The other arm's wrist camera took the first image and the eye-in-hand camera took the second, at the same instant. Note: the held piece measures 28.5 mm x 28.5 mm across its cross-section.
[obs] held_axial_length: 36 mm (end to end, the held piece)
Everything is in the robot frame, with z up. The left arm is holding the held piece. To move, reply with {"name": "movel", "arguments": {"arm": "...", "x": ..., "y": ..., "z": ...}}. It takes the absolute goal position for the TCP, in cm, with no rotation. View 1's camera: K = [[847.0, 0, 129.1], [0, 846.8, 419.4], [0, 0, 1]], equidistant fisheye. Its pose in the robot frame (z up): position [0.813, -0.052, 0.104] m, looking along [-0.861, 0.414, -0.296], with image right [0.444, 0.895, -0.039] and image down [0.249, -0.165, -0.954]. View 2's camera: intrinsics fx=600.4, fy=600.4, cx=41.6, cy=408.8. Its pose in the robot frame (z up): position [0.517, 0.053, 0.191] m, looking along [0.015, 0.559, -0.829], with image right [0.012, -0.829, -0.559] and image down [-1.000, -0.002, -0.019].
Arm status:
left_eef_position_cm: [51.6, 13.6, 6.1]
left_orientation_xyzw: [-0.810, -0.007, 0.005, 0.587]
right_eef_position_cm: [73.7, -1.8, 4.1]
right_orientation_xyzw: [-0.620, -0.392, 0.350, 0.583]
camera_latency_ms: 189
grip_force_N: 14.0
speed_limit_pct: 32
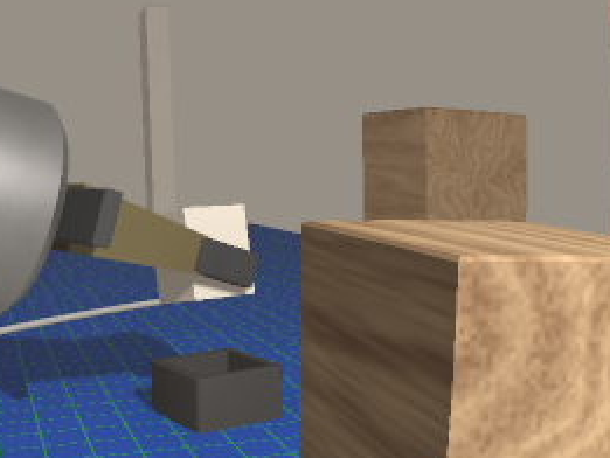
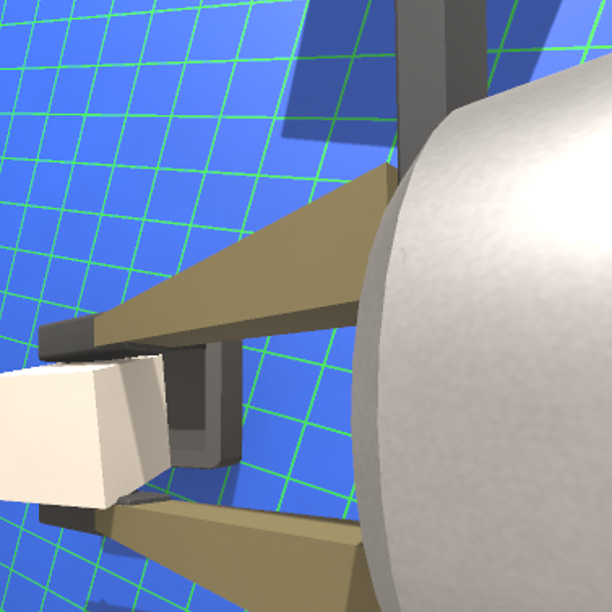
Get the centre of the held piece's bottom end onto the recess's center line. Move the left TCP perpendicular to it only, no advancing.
{"name": "movel", "arguments": {"arm": "left", "x": 52.1, "y": 13.7, "z": 6.1}}
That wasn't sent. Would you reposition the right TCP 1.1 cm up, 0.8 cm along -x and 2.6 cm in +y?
{"name": "movel", "arguments": {"arm": "right", "x": 72.9, "y": 0.8, "z": 5.2}}
